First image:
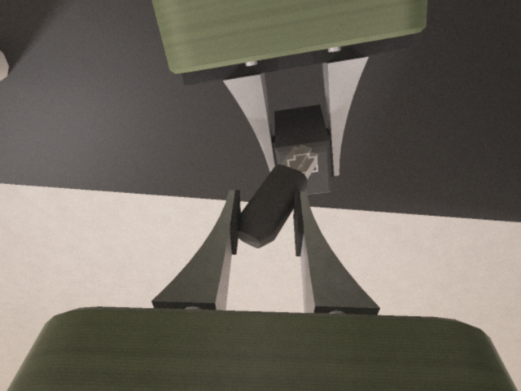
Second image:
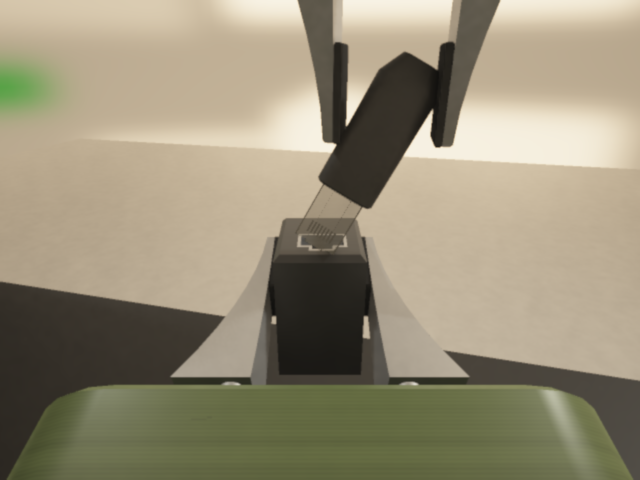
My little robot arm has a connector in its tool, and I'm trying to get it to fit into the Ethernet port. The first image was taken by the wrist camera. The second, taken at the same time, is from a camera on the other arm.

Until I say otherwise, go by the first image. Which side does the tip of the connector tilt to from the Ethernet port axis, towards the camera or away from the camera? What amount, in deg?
towards, 7°
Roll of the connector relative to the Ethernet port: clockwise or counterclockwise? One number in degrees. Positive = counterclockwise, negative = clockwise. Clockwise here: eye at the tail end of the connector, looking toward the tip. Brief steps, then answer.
Across its tip, its midline runs from [294, 150] to [317, 159]
Matched to the Ethernet port, that would run from [294, 152] to [317, 157]
So it's rolled about 10° clockwise
=> -10
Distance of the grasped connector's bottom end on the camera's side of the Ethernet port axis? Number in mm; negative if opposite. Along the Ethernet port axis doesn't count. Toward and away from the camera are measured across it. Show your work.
The first image: tip at [305, 154], Ethernet port at [302, 165]
The second image: tip at [315, 241], Ethernet port at [322, 240]
Let g be the gap along the axis, d the offset away from the first image's camera, and s the offset to the right in the first image
s ≈ 2.0 mm
In the first image it looks -4.6 mm out along the axis: 0.57 g + 0.82 d - 0.01 s = -4.6
In the second image it looks -0.3 mm out along the axis: 0.91 g + 0.42 d - 0.01 s = -0.3
Solving: g = 3.3 mm, d = -7.9 mm
=> +7.9
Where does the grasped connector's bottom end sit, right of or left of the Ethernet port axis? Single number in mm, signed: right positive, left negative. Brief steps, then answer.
Tip at [305, 154], Ethernet port at [302, 165]
Gap along the axis ≈ 3.3 mm
Pushed straight in, it lands at [305, 151]
Its miss has a component of 4.2 px right
Scale that way ≈ 2.15 px/mm
Offset = 4.2 / 2.15 = 2.0 mm
=> +2.0
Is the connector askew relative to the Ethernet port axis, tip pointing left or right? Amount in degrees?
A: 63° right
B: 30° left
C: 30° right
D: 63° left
C
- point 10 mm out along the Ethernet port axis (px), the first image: [304, 178]
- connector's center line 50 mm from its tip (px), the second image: [419, 66]
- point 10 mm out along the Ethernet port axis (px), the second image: [322, 207]
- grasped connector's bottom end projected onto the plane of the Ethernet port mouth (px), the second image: [315, 252]
